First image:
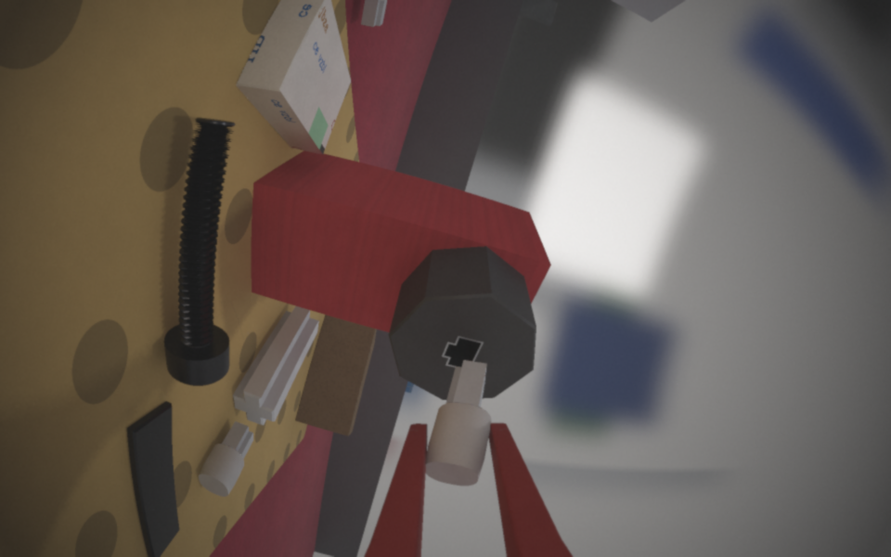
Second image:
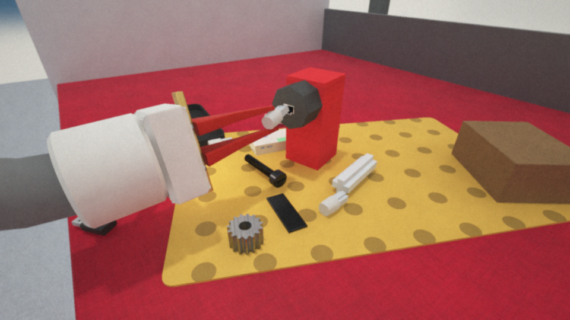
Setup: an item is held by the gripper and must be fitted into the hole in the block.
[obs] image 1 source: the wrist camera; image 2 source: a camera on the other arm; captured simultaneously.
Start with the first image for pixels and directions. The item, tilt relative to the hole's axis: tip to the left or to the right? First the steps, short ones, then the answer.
Tip at (474, 374)
30 mm back along its center line: (453, 466)
If it were straight, that would be at (475, 464)
The difference has a component of 22.5 px to the left
At about 4.2 px/mm, that's 22.5 / 4.2 = 5.4 mm
Its rear end leans asin(5.4 / 30) = 10° that way, so its tip points to the right
Answer: right
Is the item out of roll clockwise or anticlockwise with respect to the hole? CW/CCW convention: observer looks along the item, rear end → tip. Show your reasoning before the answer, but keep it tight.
Across its tip, its midline runs from (459, 371) to (489, 376)
Matched to the hole, that would run from (460, 369) to (488, 378)
So it's rolled about 17° anticlockwise
Answer: anticlockwise
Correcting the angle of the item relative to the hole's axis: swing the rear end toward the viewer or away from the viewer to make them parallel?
toward
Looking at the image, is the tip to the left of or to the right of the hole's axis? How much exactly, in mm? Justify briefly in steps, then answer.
Tip at (474, 374), hole at (464, 354)
Gap along the axis ≈ 8.1 mm
Pushed straight in, it lands at (474, 354)
Its miss has a component of 9.9 px to the right
Scale that way ≈ 3.26 px/mm
Offset = 9.9 / 3.26 = 3.0 mm
Answer: right, 3.0 mm
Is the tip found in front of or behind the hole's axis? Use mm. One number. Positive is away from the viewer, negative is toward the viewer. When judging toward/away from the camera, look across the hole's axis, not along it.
0.4
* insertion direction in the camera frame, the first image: [0.05, -0.54, 0.84]
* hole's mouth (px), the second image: (288, 108)
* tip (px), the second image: (283, 108)
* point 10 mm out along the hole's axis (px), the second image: (283, 111)
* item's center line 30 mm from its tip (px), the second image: (268, 122)
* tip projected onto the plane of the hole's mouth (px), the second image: (288, 105)
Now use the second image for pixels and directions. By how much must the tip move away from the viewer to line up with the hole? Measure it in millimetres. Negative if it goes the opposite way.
1.2
